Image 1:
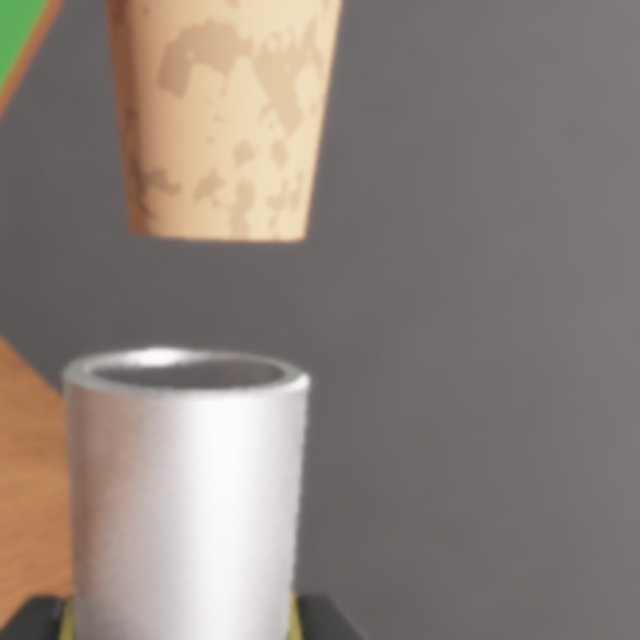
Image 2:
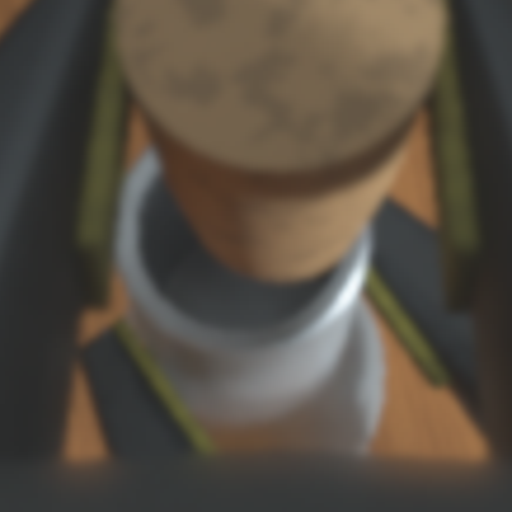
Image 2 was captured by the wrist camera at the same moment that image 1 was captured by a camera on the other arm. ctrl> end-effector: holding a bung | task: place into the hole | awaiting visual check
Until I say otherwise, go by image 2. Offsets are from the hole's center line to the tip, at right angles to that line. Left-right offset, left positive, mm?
-2.8 mm
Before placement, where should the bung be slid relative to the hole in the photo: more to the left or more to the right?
It should be slid more to the left.
